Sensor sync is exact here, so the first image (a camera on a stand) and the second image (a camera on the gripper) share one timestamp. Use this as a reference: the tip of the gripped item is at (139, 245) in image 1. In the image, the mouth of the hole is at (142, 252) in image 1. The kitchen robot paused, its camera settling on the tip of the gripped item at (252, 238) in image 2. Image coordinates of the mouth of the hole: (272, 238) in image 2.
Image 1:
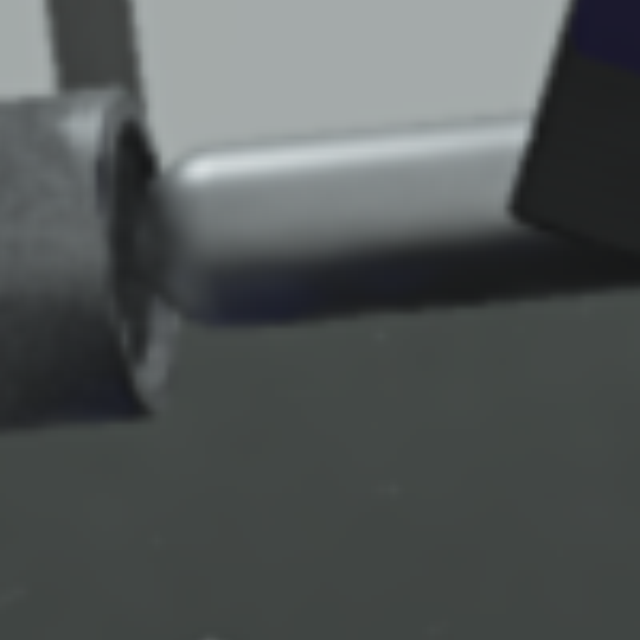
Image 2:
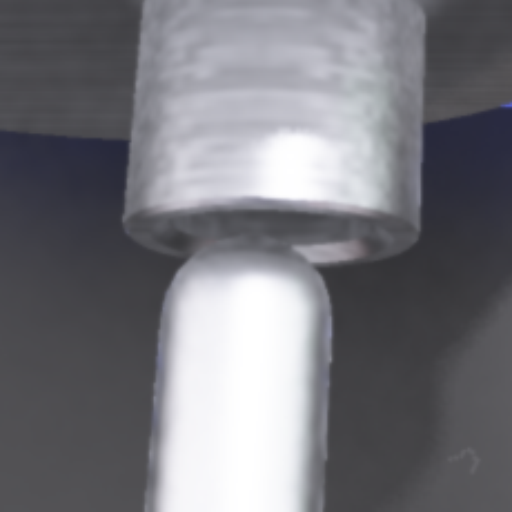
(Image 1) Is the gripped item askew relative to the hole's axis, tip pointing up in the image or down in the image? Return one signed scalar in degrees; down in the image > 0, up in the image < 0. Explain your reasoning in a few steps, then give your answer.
Tip at (139, 245)
20 mm back along its center line: (465, 212)
If it were straight, that would be at (465, 212)
The difference has a component of 0.0 px down in the image
At about 16.47 px/mm, that's 0.0 / 16.47 = 0.0 mm
Its tail end leans asin(0.0 / 20) = 0° that way
So: 0
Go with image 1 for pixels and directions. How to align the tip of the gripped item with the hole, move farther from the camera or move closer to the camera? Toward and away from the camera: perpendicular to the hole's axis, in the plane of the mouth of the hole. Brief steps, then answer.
Image 1: tip at (139, 245), hole at (142, 252)
Image 2: tip at (252, 238), hole at (272, 238)
Let g be the gap along the axis, d the offset away from image 1's camera, and s the offset downward in image 1
s ≈ -0.4 mm
In image 1 it looks -0.1 mm out along the axis: 0.98 g + 0.2 d = -0.1
In image 2 it looks -1.4 mm across the axis (right is positive): 1.0 d + 0.01 s = -1.4
Solving: g = 0.2 mm, d = -1.4 mm
So: Farther
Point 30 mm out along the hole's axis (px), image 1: (629, 202)
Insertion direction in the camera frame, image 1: [-0.99, 0.10, 0.02]
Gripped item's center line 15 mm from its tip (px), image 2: (237, 464)
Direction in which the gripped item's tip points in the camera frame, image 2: [0.00, -0.92, 0.39]
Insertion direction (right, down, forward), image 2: [0.00, -0.92, 0.39]
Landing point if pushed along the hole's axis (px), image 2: (252, 236)
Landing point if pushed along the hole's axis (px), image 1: (137, 245)
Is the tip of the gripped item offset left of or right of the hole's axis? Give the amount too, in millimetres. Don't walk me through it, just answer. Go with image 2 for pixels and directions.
Left, 1.4 mm
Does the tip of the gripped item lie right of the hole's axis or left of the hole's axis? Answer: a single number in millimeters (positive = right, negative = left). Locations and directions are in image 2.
-1.4
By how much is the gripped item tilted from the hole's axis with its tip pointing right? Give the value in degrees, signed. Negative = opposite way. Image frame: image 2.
0
